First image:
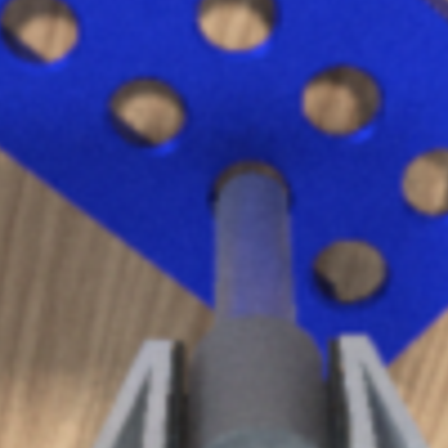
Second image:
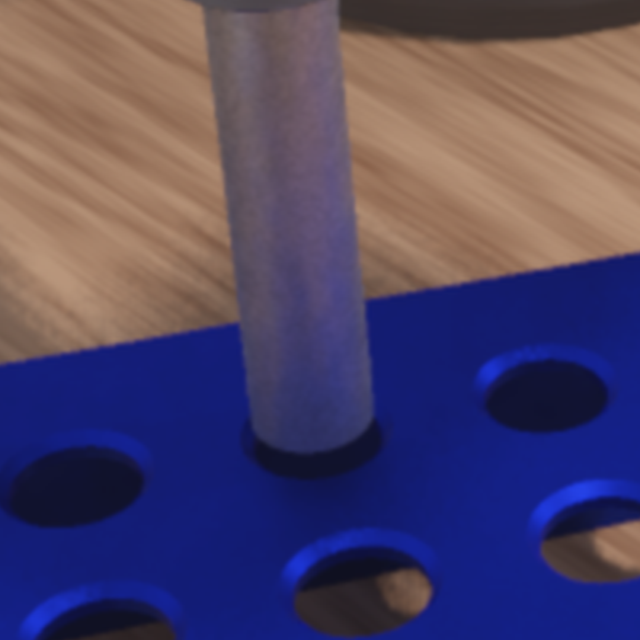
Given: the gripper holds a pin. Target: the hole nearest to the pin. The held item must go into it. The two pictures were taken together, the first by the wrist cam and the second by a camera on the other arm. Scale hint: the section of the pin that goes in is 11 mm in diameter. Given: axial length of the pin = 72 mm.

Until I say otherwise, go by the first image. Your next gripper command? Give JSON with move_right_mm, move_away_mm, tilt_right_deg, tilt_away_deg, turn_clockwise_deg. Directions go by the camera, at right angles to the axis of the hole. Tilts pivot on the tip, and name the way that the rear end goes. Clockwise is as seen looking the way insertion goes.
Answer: {"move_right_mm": -0.4, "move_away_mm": 0.1, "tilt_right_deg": 0, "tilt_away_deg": 0, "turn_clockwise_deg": 0}
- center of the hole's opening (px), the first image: [250, 198]
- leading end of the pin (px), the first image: [252, 204]
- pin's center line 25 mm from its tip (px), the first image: [254, 283]
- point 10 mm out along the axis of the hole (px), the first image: [250, 227]
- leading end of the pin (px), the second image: [312, 414]
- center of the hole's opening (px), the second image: [317, 431]
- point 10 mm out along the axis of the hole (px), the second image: [307, 345]
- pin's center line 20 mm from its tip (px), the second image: [294, 236]
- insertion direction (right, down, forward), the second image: [-0.04, 0.84, 0.54]
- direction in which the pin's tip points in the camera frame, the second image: [-0.04, 0.84, 0.54]
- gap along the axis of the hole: 2 mm
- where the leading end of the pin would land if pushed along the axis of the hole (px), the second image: [314, 433]
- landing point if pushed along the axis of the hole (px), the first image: [252, 198]
